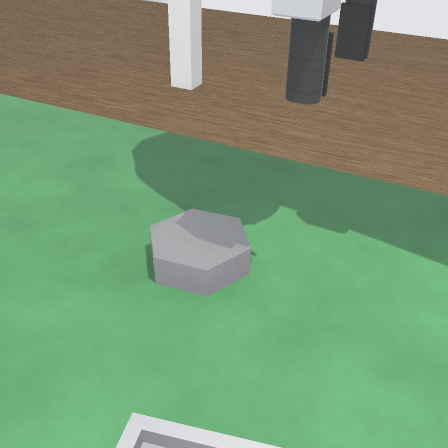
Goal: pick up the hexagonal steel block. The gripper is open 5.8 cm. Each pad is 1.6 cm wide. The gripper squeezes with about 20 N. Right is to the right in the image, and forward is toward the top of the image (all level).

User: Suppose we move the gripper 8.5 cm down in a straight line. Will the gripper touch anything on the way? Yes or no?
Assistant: No
